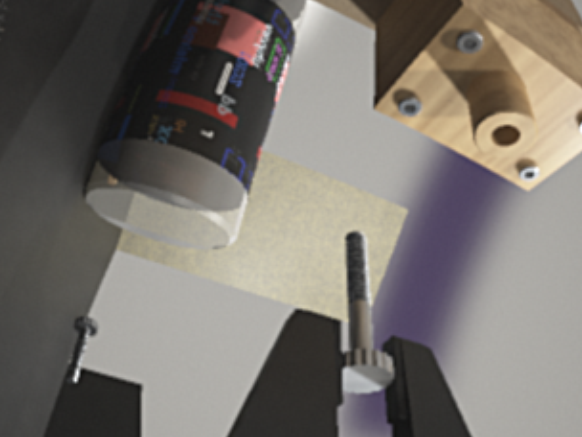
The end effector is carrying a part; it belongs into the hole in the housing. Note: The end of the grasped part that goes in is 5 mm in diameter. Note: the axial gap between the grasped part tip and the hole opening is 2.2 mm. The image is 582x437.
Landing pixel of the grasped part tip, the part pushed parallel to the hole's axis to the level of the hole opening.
(355, 229)

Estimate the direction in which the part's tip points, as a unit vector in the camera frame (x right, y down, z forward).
[0.00, -0.80, 0.61]

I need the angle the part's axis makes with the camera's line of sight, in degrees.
47.0°

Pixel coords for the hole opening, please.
(505, 135)

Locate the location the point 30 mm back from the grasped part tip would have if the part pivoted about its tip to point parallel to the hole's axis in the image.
(348, 357)

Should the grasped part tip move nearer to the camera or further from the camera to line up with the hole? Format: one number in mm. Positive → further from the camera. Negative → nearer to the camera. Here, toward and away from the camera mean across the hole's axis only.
-28.7

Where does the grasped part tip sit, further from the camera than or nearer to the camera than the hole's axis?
Further

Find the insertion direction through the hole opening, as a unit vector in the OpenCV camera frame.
[0.08, -0.87, 0.49]

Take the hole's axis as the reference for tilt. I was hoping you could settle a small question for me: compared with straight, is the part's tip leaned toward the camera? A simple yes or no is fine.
No

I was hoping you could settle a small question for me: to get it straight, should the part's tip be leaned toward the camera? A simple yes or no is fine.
Yes

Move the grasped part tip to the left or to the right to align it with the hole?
Right

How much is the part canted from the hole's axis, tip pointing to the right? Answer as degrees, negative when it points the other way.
-5.9

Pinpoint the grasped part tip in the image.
(355, 237)

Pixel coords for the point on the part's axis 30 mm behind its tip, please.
(361, 348)

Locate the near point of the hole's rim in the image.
(506, 124)

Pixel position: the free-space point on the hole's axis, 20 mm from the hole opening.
(521, 219)
